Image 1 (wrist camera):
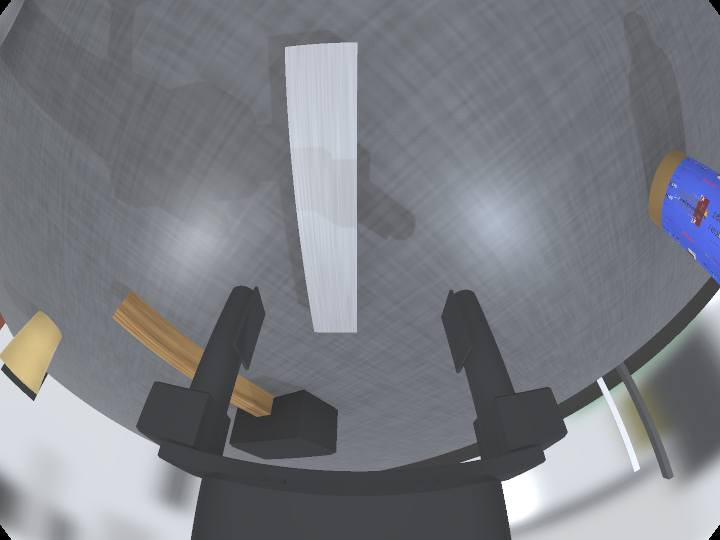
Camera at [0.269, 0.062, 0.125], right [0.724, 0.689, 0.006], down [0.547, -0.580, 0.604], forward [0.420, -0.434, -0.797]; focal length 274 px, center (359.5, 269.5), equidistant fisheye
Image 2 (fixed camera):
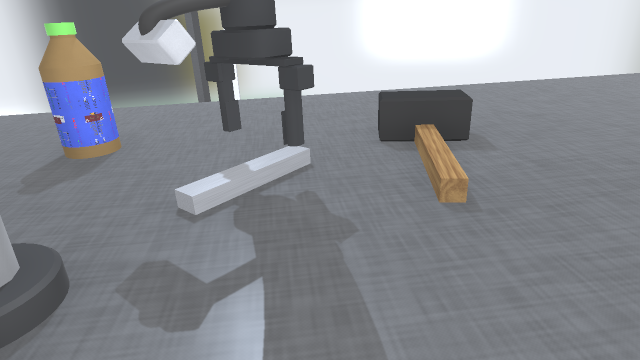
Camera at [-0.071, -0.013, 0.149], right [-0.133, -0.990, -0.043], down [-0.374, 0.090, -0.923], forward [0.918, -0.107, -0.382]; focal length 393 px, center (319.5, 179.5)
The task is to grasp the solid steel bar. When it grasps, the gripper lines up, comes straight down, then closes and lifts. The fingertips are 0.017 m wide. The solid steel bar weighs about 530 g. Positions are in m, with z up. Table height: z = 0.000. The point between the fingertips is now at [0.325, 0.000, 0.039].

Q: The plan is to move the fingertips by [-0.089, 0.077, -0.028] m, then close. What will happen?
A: The fingers miss it, and close on air.
